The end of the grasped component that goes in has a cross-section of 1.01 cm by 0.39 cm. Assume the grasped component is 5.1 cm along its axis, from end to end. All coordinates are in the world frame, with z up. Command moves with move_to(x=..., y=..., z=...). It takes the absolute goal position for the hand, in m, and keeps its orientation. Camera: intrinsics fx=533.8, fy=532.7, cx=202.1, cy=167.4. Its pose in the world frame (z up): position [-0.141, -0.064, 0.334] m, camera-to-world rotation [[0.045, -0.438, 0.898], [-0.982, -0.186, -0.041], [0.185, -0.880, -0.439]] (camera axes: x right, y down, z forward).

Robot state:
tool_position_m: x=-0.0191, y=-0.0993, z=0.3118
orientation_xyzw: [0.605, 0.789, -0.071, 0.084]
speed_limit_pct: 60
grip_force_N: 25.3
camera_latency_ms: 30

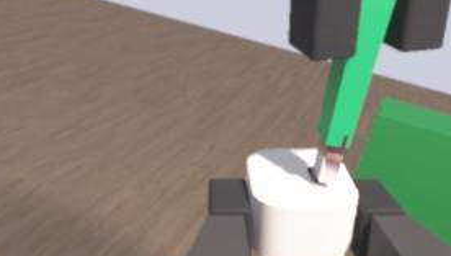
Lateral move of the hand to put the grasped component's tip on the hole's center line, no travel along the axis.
move_to(x=-0.0147, y=-0.0992, z=0.3118)

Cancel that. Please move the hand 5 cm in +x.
move_to(x=0.0309, y=-0.0993, z=0.3118)
